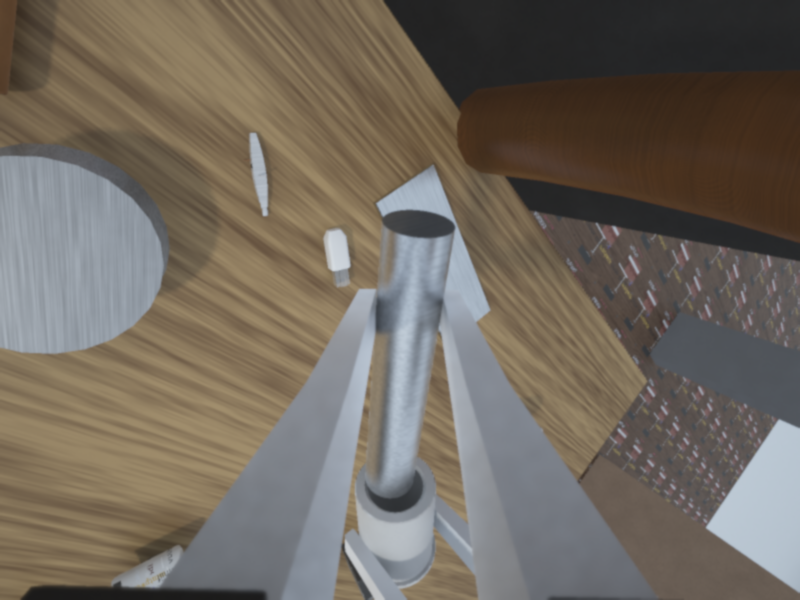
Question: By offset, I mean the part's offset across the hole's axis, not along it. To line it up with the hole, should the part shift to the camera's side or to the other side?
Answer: the camera's side

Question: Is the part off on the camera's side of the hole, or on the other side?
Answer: the other side

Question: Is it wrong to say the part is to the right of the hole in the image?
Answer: Yes

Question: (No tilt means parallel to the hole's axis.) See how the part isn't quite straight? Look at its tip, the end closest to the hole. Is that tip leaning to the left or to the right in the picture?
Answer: Left

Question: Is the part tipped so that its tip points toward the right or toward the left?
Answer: Its tip points toward the left.

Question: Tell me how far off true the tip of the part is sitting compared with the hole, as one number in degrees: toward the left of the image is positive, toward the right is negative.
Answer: 5.0°
